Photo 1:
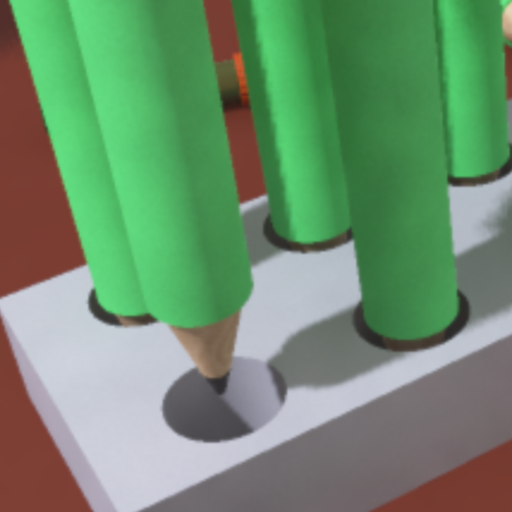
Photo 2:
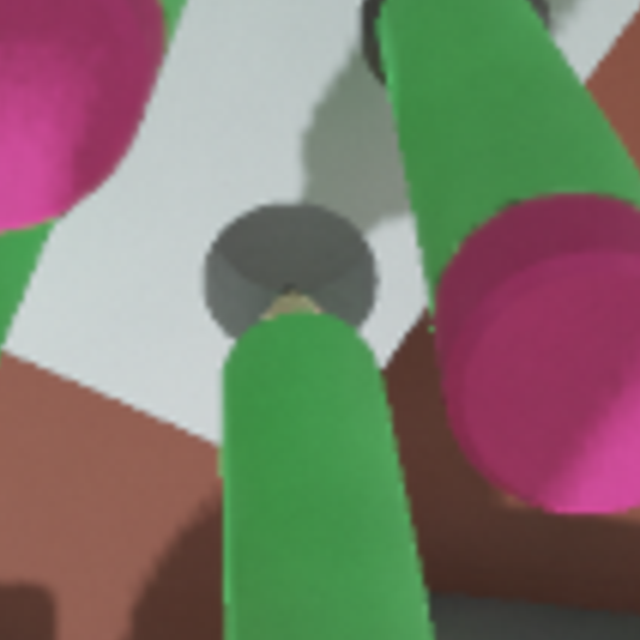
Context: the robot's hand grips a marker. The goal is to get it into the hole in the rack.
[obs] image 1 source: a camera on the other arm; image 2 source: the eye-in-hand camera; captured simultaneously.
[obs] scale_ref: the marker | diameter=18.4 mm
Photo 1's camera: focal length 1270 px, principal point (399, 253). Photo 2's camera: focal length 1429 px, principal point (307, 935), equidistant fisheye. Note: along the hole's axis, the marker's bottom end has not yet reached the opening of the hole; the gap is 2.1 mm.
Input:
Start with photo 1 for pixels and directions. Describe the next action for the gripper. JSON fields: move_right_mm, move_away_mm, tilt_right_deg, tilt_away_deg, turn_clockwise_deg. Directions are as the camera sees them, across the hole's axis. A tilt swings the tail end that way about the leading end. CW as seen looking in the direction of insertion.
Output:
{"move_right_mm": 0.4, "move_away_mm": 0.4, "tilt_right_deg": -1, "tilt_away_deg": 4, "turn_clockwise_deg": 0}
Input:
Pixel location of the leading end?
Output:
(220, 391)
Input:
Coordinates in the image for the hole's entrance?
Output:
(224, 397)
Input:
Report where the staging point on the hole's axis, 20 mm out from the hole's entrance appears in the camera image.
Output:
(204, 312)
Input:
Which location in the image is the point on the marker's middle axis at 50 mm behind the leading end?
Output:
(172, 165)
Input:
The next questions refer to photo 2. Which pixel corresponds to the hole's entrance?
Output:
(290, 282)
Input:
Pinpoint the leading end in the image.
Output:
(290, 292)
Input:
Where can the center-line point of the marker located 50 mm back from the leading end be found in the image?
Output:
(314, 506)
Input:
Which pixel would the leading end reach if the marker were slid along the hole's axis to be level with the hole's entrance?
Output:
(290, 285)
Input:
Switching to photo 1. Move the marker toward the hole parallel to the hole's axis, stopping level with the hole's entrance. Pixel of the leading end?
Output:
(222, 399)
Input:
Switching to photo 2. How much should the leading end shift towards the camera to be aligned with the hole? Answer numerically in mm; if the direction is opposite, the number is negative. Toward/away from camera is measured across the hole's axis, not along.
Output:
0.5
